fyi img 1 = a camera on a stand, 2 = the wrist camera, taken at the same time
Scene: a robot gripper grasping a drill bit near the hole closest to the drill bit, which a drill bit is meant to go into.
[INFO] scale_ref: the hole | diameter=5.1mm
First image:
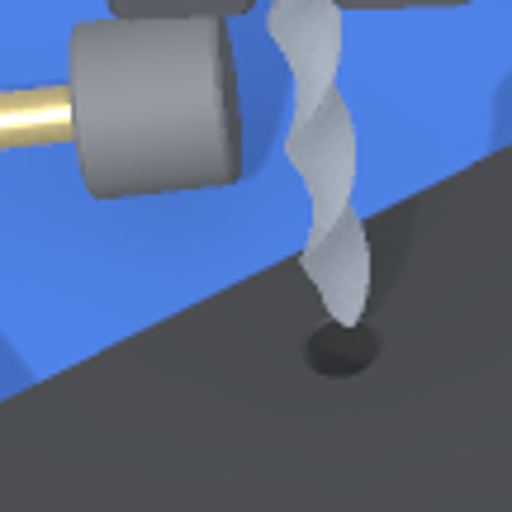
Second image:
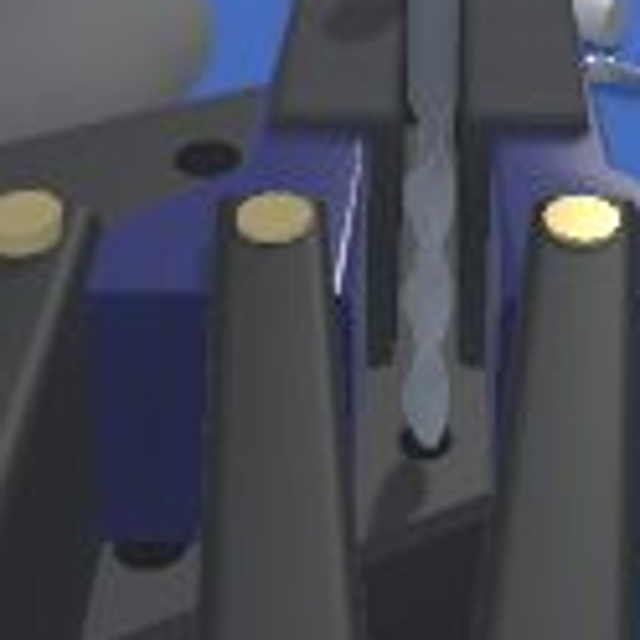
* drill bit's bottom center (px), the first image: [340, 302]
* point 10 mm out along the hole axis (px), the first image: [324, 254]
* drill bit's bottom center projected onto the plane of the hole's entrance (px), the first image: [345, 324]
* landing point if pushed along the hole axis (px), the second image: [422, 452]
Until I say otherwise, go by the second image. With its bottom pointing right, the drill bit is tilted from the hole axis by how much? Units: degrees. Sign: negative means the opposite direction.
2
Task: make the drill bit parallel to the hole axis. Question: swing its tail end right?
yes
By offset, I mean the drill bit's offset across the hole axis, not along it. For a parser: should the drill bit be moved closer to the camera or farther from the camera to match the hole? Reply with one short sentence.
It should be moved farther from the camera.
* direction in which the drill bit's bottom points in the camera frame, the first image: [0.02, 0.72, 0.69]
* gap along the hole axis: 3 mm
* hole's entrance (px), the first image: [342, 345]
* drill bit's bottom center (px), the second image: [424, 432]
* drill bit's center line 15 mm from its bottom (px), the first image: [322, 159]
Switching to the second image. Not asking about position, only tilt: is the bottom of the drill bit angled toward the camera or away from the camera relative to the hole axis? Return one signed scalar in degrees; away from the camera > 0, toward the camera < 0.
0
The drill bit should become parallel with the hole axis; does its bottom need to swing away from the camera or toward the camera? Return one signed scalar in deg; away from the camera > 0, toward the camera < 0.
0
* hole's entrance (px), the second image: [424, 440]
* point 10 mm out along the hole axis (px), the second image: [430, 359]
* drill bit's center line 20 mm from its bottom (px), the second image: [427, 263]
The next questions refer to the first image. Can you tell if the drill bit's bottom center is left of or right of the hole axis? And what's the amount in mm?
0 mm
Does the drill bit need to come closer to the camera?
Yes.
